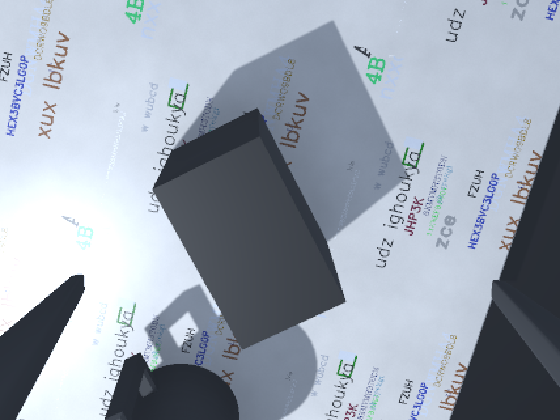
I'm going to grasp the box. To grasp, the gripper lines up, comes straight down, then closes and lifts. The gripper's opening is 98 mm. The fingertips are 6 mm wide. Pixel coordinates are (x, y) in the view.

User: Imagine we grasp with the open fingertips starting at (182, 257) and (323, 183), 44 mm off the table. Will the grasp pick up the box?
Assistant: Yes
